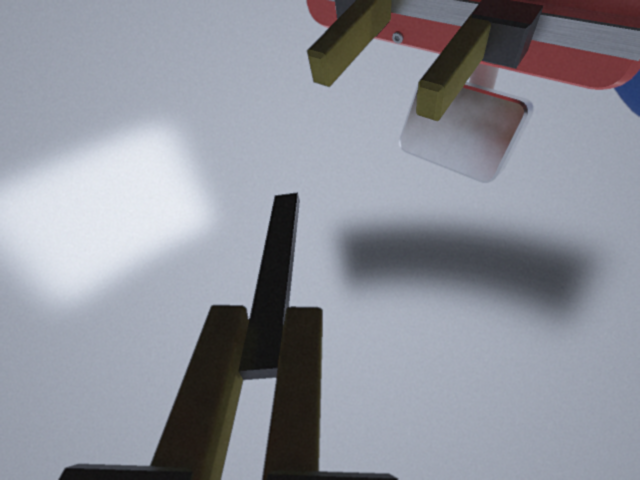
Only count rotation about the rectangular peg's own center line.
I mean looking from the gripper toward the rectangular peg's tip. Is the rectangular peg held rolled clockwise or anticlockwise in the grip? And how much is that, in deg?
anticlockwise, 9°

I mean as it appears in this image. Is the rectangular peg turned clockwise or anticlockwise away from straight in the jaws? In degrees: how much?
anticlockwise, 9°

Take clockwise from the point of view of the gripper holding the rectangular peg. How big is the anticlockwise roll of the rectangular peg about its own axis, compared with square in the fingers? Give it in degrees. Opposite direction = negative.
9

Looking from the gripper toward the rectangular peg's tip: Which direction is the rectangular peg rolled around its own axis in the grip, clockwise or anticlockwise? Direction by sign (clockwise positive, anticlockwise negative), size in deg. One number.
-9
